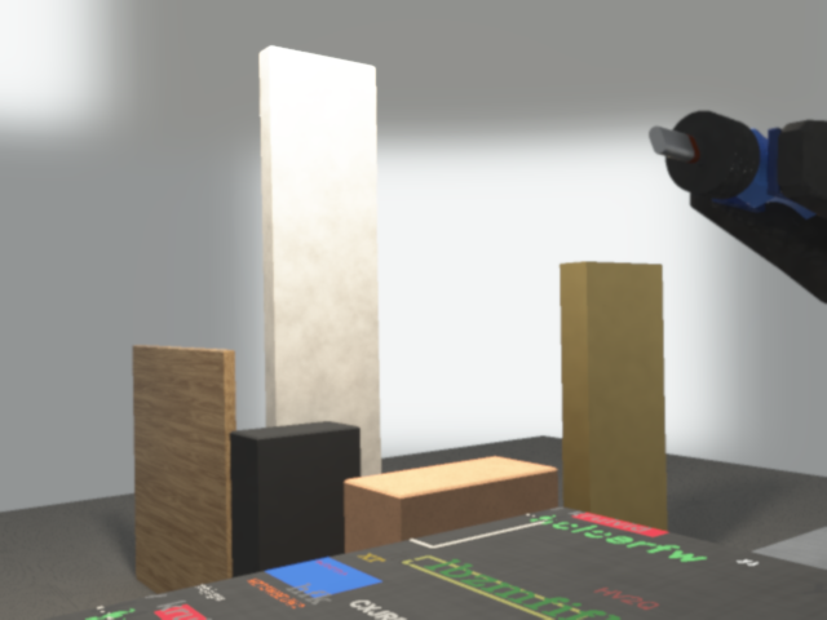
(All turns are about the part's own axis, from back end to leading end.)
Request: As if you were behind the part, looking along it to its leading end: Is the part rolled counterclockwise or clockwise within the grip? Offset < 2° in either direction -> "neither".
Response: clockwise
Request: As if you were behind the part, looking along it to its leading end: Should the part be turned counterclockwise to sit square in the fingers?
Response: yes
